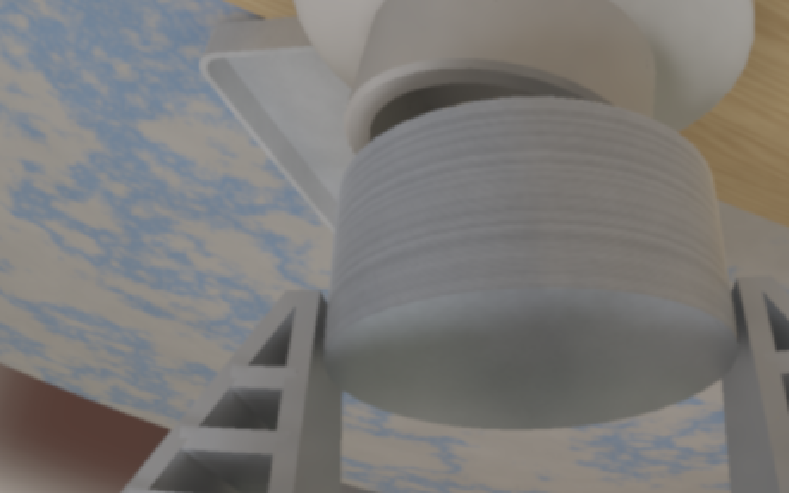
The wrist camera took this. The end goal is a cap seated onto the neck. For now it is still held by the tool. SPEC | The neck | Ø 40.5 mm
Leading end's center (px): [526, 208]
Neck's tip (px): [493, 159]
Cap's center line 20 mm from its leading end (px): [531, 361]
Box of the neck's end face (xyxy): [348, 69, 642, 229]
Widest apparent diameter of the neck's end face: 298 px
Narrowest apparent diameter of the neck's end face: 154 px
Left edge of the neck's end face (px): [348, 134]
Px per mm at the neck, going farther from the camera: 3.9
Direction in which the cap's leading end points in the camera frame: [-0.03, -0.77, 0.63]
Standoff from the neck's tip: 8 mm
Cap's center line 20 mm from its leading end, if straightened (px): [502, 361]
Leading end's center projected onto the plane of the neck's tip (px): [534, 152]
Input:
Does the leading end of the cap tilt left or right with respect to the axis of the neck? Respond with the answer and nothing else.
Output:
Left
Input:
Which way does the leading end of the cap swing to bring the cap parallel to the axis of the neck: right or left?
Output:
Right
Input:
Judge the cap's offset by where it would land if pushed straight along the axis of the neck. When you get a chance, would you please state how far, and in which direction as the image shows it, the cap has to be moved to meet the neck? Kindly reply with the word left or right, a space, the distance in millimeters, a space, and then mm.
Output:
left 5 mm
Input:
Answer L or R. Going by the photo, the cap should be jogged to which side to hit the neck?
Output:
L
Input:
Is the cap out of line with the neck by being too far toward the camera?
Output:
Yes
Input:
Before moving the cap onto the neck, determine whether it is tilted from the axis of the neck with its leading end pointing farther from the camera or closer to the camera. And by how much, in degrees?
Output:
Farther, 3°
